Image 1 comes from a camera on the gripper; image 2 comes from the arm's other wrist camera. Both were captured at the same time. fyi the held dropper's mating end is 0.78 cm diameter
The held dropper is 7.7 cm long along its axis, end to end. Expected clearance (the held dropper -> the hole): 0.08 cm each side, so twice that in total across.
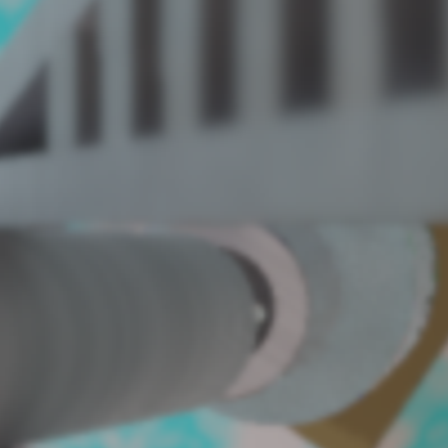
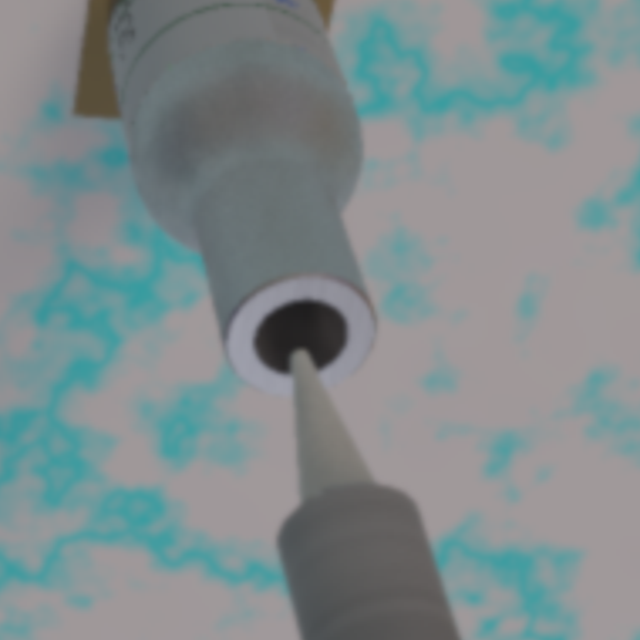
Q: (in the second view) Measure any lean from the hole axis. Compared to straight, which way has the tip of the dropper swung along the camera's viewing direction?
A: Toward the camera
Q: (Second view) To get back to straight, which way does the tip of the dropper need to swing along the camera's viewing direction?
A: Away from the camera
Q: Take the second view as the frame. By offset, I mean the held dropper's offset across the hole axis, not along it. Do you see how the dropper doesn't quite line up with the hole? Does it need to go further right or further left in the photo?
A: It needs to go further right.
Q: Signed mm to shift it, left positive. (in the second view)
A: -1 mm
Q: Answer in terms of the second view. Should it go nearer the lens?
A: No
